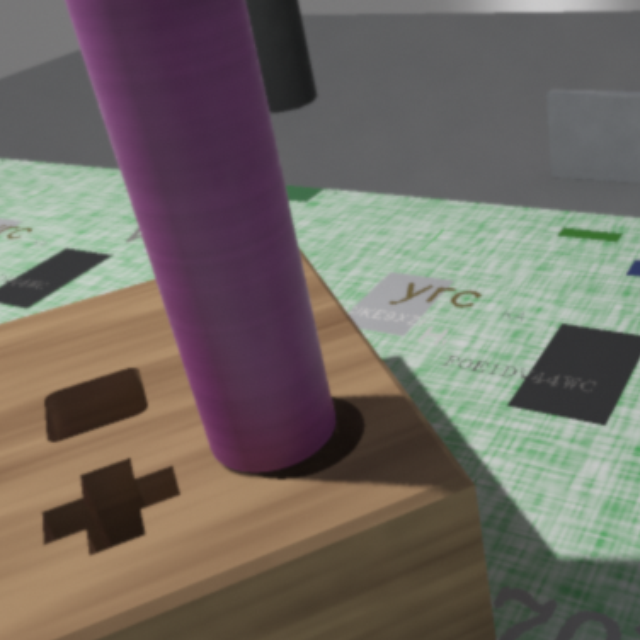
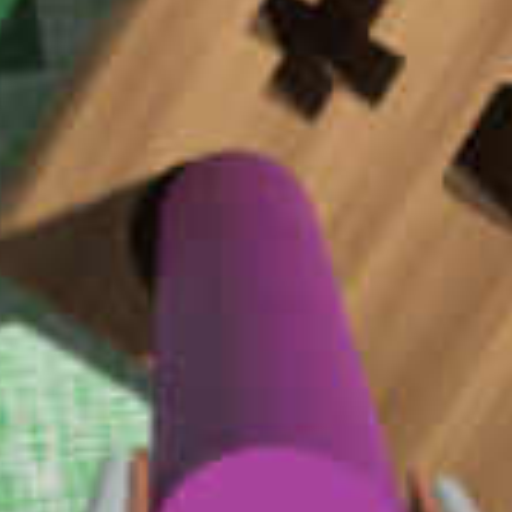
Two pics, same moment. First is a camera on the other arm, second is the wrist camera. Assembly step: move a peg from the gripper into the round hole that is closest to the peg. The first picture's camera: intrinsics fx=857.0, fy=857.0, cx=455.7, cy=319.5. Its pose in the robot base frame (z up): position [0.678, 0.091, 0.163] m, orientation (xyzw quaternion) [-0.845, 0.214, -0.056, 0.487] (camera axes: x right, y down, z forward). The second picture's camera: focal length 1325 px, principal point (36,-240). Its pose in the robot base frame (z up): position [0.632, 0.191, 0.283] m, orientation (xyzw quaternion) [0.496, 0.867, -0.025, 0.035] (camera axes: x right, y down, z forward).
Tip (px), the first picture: (273,428)
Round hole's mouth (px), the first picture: (300,434)
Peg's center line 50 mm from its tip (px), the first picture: (216,216)
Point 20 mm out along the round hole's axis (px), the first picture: (279,357)
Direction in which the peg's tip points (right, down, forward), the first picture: [0.09, 0.84, 0.53]
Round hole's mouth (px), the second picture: (208,238)
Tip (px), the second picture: (238,228)
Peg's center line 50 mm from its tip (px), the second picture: (254,355)
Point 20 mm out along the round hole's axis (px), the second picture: (214,283)
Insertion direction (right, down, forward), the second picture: [0.09, 0.01, 1.00]
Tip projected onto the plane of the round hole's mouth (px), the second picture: (238,225)
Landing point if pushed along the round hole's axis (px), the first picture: (274,434)
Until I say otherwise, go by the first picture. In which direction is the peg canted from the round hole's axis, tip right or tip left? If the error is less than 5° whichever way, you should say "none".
none
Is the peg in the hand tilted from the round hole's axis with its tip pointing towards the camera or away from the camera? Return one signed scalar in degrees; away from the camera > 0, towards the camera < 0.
1
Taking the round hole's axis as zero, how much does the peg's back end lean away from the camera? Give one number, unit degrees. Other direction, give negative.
-1
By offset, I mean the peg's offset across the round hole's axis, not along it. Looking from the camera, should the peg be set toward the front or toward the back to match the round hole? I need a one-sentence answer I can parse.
It should be set toward the front.
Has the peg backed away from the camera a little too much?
Yes
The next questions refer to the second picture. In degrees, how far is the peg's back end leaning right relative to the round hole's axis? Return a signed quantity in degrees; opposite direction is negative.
-1
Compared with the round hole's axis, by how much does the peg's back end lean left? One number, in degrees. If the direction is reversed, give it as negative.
1
